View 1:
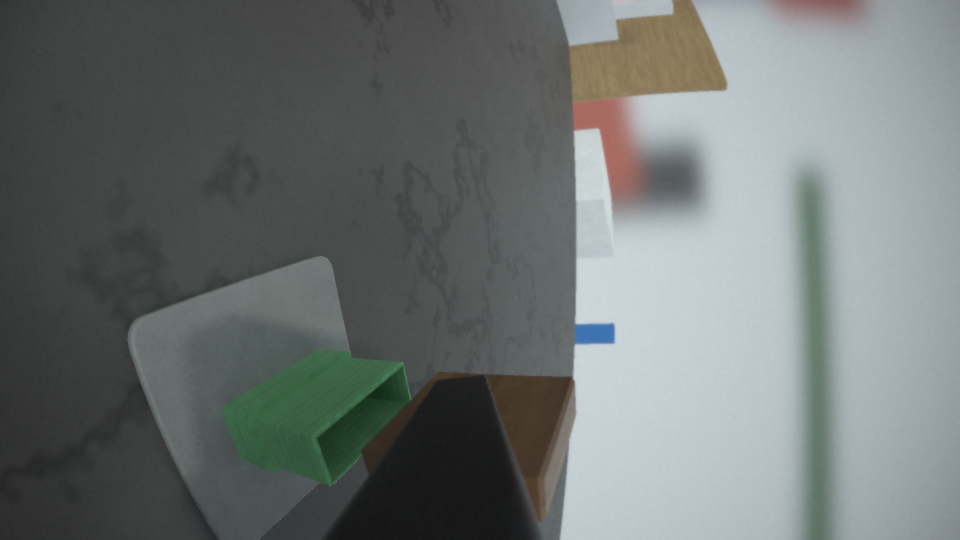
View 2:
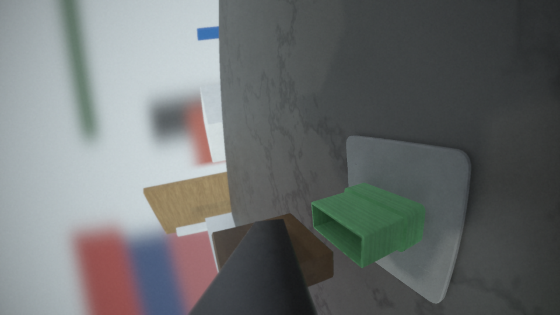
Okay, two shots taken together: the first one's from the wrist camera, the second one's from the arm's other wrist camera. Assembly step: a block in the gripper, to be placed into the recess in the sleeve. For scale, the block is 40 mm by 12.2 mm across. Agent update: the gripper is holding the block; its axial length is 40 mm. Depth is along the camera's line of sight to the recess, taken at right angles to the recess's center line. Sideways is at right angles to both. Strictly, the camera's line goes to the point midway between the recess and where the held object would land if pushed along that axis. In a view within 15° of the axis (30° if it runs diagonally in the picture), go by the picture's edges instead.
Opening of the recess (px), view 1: [370, 418]
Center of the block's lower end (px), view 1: [406, 425]
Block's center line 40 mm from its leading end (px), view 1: [561, 440]
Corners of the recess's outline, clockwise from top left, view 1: [316, 438], [402, 365], [410, 403], [332, 481]
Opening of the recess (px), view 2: [333, 231]
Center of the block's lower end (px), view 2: [310, 240]
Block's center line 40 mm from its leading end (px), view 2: [219, 266]
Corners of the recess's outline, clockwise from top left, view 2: [312, 204], [361, 238], [360, 265], [313, 226]
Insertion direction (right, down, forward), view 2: [0.93, -0.18, 0.31]
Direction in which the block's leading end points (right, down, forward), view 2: [0.93, -0.18, 0.31]
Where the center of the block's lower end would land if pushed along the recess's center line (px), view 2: [334, 232]
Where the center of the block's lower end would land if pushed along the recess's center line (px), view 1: [369, 419]
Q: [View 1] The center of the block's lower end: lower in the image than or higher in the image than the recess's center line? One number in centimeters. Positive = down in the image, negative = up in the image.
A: 0.02
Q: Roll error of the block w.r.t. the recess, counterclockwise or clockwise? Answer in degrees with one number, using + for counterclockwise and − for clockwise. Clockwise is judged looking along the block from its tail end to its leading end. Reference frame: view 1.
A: 0.0
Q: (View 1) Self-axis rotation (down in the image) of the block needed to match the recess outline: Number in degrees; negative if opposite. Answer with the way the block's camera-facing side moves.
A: 0.0
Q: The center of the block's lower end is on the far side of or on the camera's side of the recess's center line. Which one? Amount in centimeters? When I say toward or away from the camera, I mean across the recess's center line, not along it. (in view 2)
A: Camera's side, 0.03 cm
